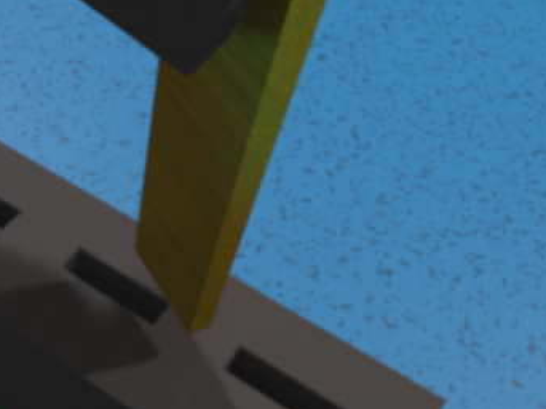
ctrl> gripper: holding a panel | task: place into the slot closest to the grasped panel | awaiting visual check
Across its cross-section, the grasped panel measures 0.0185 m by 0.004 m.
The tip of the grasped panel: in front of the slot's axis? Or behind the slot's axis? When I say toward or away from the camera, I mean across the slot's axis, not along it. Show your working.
Leading end at (171, 286), slot at (114, 284)
Gap along the axis ≈ 7.0 mm
Pushed straight in, it lands at (165, 310)
Its miss has a component of 17.1 px toward the viewer
Scale that way ≈ 4.67 px/mm
Offset = 17.1 / 4.67 = 3.7 mm
Answer: in front
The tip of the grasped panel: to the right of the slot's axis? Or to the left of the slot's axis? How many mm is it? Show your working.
Leading end at (171, 286), slot at (114, 284)
Gap along the axis ≈ 7.0 mm
Pushed straight in, it lands at (165, 310)
Its miss has a component of 54.4 px to the right
Scale that way ≈ 5.72 px/mm
Offset = 54.4 / 5.72 = 9.5 mm
Answer: 9.5 mm right
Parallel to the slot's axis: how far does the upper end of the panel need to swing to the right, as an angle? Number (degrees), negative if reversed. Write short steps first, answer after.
Leading end at (171, 286)
30 mm back along its center line: (199, 160)
If it were straight, that would be at (202, 150)
The difference has a component of 1.4 px to the left
At about 7.91 px/mm, that's 1.4 / 7.91 = 0.2 mm
Its upper end leans asin(0.2 / 30) = 0° that way
Answer: 0
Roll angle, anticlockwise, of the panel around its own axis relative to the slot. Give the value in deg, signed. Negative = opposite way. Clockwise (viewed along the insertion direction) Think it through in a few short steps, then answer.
Across its leading end, its midline runs from (160, 291) to (181, 282)
Matched to the slot, that would run from (164, 295) to (177, 278)
So it's rolled about 27° clockwise
Answer: -27
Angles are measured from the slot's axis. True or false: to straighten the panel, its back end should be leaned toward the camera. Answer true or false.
false
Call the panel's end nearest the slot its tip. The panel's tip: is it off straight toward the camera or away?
Away, by 4°.
